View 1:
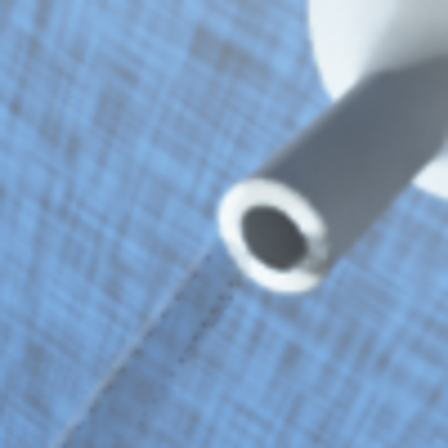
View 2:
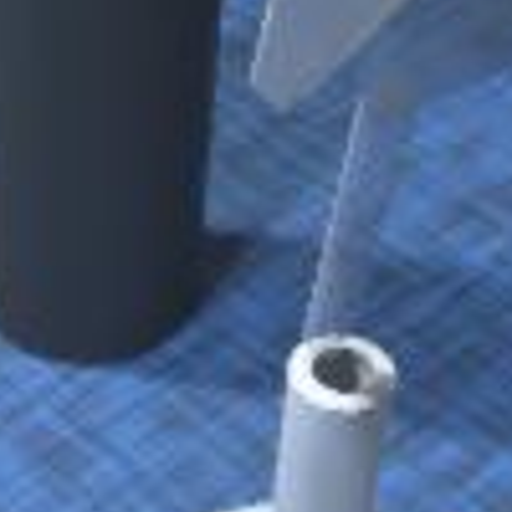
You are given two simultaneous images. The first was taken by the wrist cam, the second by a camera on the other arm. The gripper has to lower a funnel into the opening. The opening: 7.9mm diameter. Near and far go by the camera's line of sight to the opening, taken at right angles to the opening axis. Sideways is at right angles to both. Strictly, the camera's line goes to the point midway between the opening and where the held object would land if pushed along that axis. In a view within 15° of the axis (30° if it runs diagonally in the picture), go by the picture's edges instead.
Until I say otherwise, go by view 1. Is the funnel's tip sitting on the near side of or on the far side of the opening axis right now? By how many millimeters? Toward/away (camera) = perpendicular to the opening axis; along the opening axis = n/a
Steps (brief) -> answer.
View 1: tip at [228, 258], opening at [273, 238]
View 2: tip at [323, 340], opening at [343, 370]
Let g be the gap along the axis, d the offset away from view 1's camera, and s the offset downward in view 1
s ≈ -1.6 mm
In view 1 it looks 4.6 mm out along the axis: 0.69 g + 0.73 d + 0.01 s = 4.6
In view 2 it looks 3.1 mm out along the axis: 0.72 g - 0.41 d - 0.56 s = 3.1
Solving: g = 4.3 mm, d = 2.2 mm
Final answer: 2.2 mm to the far side
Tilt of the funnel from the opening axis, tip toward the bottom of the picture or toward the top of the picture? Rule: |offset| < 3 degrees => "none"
Up
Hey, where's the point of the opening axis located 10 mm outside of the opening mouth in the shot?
[221, 288]
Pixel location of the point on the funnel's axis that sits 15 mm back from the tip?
[161, 352]
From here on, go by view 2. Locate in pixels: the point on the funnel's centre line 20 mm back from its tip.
[355, 226]
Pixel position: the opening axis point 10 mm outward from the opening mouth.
[352, 309]
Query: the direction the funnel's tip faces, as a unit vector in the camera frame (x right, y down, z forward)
[-0.06, 0.66, 0.75]
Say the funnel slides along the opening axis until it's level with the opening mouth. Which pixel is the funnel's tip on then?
[320, 366]
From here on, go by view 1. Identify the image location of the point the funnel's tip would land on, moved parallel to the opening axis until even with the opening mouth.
[250, 238]
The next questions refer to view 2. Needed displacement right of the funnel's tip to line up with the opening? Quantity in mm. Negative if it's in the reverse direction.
2.8
